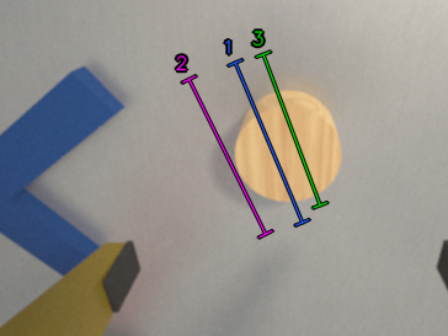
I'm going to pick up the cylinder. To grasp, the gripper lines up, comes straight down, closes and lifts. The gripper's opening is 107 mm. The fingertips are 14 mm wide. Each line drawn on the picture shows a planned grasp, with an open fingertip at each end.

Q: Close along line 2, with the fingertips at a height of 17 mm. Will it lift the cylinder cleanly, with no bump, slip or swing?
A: No
